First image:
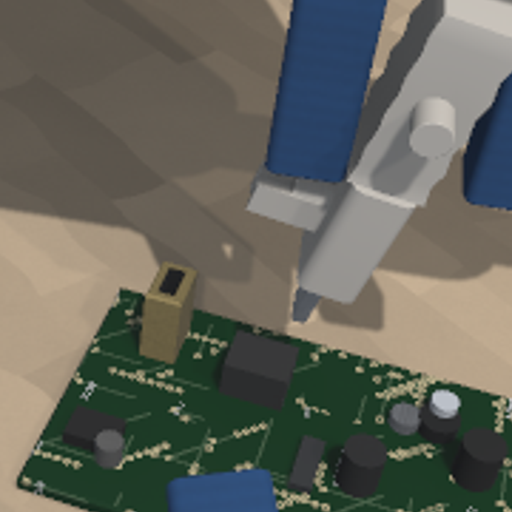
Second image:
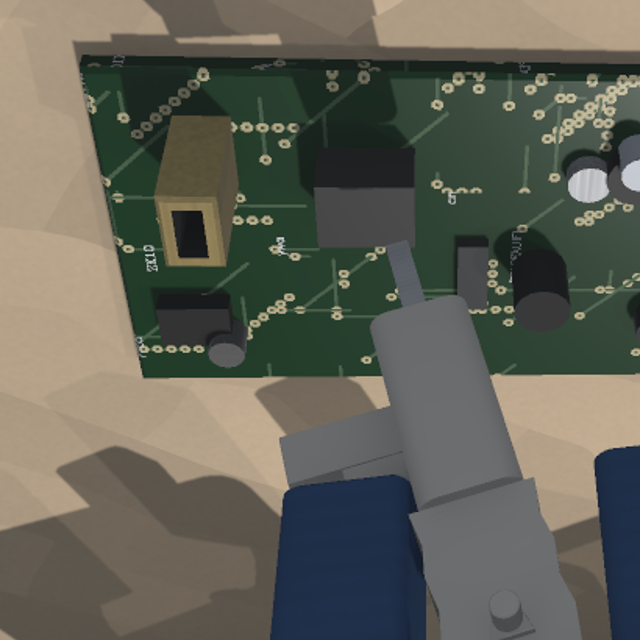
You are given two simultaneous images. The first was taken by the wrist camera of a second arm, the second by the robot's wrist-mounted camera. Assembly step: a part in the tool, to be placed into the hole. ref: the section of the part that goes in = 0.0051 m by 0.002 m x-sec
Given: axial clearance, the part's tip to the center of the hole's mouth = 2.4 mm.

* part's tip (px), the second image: [400, 259]
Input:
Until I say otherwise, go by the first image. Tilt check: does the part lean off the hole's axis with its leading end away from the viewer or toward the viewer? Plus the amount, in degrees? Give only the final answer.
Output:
away, 7°
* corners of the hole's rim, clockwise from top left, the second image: [170, 210], [202, 210], [209, 258], [178, 258]
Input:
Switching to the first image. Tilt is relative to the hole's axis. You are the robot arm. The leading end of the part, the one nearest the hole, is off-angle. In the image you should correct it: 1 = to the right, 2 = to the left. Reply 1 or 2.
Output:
1
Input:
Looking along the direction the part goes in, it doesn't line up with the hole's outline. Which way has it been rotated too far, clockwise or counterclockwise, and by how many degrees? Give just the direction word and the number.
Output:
counterclockwise 9
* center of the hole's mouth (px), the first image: [172, 281]
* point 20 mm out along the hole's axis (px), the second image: [159, 397]
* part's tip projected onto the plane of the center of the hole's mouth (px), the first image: [296, 321]
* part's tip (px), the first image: [299, 309]
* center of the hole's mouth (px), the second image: [190, 234]
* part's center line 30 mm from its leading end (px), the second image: [480, 530]
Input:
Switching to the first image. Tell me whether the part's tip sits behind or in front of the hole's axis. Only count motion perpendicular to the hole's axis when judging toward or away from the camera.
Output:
in front
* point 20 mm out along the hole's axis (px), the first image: [185, 171]
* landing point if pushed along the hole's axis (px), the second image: [401, 242]
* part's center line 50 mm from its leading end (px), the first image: [463, 36]
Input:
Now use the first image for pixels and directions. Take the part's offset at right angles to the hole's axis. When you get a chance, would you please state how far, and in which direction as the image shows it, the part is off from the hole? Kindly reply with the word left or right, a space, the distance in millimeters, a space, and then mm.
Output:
right 18.7 mm
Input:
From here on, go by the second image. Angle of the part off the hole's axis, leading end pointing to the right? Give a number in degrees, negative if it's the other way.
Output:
-13
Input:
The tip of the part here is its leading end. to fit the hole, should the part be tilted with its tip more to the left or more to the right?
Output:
right
